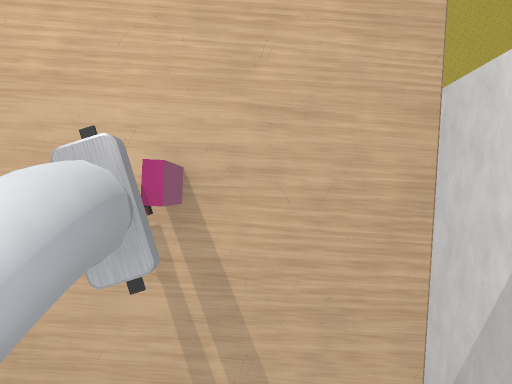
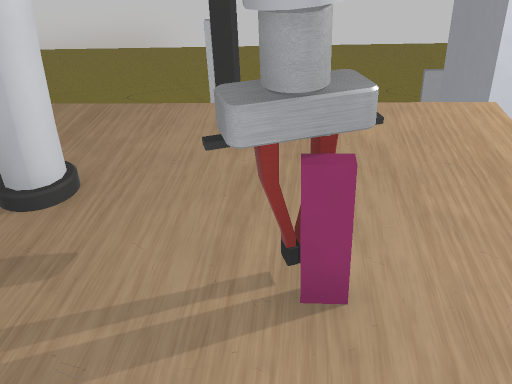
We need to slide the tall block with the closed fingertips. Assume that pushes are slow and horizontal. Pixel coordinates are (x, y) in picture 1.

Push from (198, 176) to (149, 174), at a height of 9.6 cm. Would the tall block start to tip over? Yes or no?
Yes
